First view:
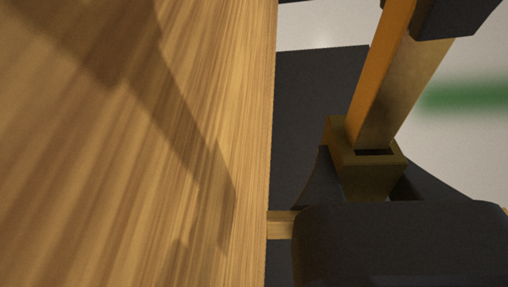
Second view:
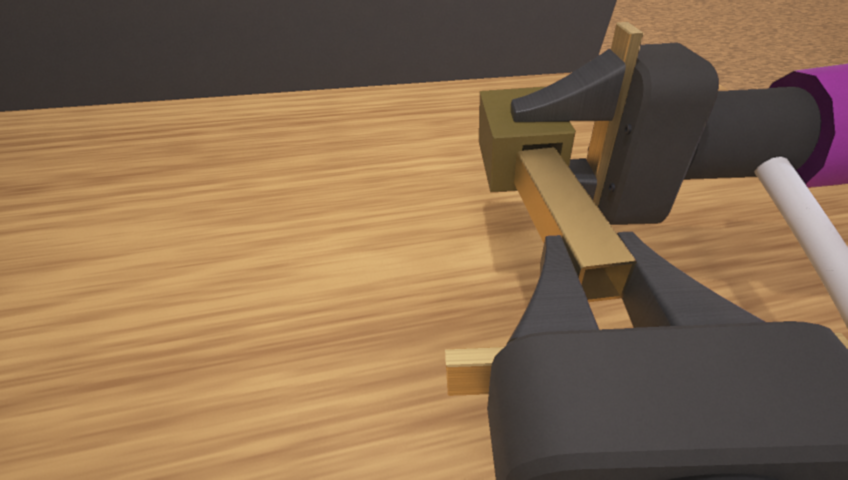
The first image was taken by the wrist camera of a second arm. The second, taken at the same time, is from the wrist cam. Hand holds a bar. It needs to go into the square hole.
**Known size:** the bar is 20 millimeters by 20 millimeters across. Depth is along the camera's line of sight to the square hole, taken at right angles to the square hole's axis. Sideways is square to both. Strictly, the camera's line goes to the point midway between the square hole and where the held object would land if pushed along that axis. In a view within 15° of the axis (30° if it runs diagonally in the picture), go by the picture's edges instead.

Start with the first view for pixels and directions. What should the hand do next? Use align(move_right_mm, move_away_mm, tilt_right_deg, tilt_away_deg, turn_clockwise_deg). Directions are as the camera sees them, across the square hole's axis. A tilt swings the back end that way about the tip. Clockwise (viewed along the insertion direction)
align(3.3, -2.0, -3, 5, 0)
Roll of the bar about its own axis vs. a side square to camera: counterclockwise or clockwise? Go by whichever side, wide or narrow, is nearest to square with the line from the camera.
counterclockwise
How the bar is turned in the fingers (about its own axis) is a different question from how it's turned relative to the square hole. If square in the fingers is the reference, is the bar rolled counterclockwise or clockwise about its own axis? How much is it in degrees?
0.0°
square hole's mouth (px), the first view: (369, 141)
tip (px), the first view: (364, 135)
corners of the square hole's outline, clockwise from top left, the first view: (346, 130), (381, 129), (394, 154), (355, 155)
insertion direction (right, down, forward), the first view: [0.05, 0.69, 0.72]
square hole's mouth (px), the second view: (540, 161)
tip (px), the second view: (534, 166)
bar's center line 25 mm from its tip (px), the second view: (550, 193)
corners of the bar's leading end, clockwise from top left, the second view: (516, 151), (555, 147), (550, 180), (513, 185)
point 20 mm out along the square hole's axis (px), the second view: (549, 182)
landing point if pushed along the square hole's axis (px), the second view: (533, 164)
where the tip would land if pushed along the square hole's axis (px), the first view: (363, 137)
